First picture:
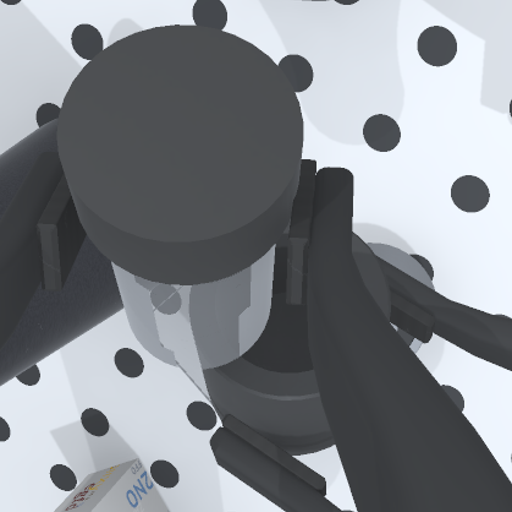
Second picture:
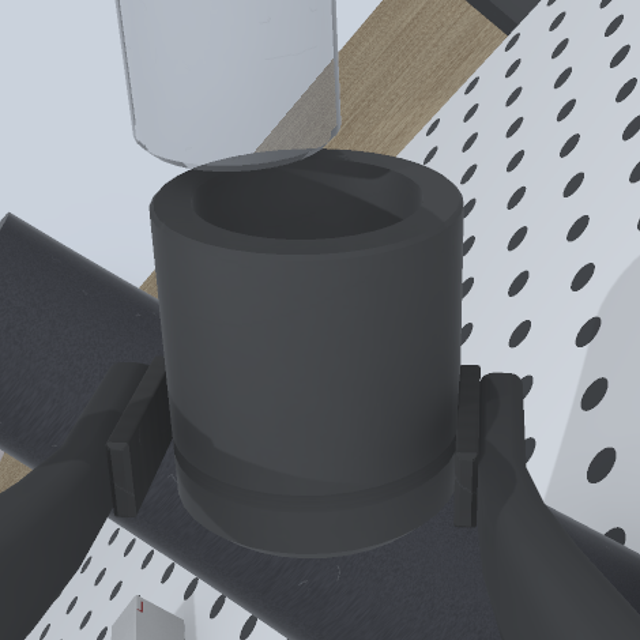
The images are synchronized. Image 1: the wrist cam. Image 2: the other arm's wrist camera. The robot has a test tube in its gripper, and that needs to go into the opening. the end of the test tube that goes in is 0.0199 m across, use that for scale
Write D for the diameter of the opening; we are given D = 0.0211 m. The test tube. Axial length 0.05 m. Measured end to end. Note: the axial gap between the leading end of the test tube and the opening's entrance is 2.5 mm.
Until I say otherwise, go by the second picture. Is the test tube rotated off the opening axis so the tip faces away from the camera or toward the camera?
away
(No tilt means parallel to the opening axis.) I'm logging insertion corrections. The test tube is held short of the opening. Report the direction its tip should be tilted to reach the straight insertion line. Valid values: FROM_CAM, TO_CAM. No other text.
TO_CAM
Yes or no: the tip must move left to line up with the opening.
no
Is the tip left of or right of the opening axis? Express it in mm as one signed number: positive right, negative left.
-6.1
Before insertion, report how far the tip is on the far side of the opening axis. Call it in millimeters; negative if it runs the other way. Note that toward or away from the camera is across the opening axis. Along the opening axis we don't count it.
10.9
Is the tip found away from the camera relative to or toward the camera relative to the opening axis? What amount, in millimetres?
away, 10.9 mm
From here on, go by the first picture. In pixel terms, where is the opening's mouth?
(289, 301)
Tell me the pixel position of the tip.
(198, 301)
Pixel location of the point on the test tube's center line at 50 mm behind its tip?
(181, 130)
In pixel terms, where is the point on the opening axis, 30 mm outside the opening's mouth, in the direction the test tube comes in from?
(286, 204)
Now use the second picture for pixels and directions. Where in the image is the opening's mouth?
(308, 196)
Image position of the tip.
(238, 135)
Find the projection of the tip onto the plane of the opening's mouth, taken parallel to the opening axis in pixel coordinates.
(240, 159)
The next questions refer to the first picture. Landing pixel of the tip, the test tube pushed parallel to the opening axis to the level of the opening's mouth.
(200, 308)
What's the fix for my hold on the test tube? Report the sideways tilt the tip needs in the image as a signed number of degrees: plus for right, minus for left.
3°
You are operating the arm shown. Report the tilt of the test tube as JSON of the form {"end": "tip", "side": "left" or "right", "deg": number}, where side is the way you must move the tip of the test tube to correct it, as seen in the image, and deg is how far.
{"end": "tip", "side": "right", "deg": 3}
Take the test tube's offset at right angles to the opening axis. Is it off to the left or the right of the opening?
left
